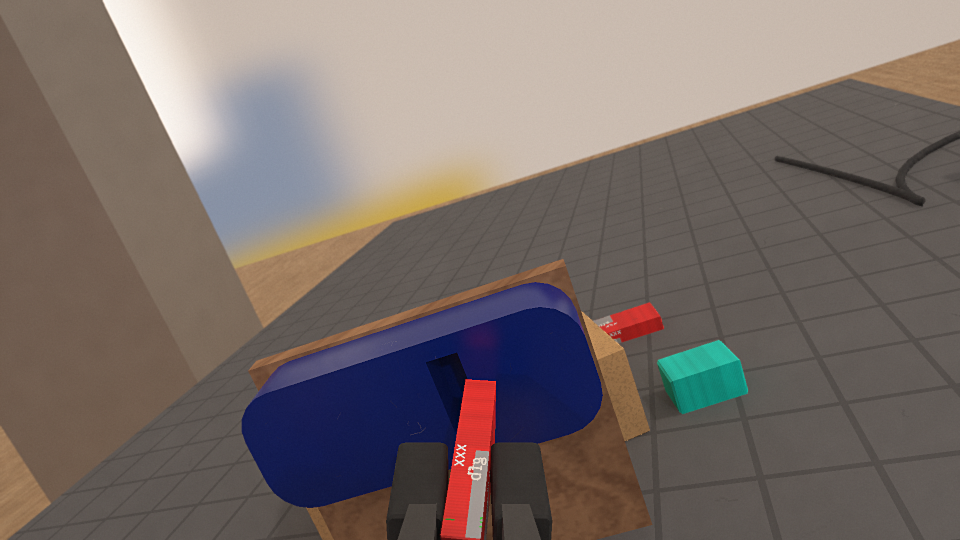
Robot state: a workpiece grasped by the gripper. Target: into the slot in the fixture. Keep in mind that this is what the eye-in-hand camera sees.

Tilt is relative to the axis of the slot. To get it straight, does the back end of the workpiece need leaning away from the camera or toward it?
Toward the camera
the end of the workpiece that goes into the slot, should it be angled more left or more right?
left
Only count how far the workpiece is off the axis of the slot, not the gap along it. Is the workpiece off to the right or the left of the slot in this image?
The right
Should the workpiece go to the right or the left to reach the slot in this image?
The left
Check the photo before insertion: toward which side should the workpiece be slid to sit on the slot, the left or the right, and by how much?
The left, 6.2 mm
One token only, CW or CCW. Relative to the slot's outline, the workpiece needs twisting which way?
CCW
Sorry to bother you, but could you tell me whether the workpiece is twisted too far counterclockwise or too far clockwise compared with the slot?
Clockwise
